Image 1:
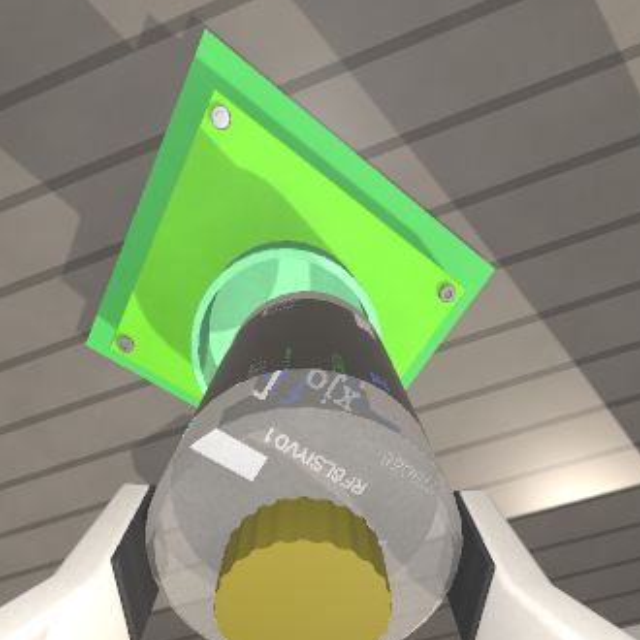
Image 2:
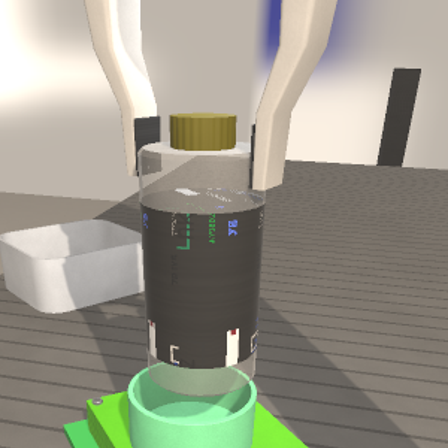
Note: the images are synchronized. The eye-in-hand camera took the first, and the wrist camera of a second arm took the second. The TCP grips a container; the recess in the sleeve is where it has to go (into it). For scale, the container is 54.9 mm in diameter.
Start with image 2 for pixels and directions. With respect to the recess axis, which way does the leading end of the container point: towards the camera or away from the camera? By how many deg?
Towards, 1°
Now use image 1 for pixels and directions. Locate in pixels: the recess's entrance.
[287, 358]
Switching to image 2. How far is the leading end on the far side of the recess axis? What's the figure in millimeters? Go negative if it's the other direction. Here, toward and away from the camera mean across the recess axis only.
-6
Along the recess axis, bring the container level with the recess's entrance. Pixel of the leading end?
[200, 394]
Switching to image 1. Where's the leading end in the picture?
[307, 377]
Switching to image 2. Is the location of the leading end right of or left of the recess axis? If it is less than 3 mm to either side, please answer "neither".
Right
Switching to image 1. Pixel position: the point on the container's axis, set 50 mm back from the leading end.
[306, 434]
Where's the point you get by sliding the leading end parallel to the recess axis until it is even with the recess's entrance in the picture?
[306, 366]
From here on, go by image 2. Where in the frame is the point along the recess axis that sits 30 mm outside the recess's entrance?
[193, 338]
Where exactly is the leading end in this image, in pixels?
[201, 371]
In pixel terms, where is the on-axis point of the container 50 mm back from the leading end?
[202, 278]
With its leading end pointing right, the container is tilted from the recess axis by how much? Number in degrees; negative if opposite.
1
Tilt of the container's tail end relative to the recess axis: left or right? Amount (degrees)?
Left, 1°
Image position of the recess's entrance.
[192, 388]
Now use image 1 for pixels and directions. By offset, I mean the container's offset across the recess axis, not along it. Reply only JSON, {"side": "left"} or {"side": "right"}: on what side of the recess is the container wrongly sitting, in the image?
{"side": "right"}
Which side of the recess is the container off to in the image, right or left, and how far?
Right, 7 mm
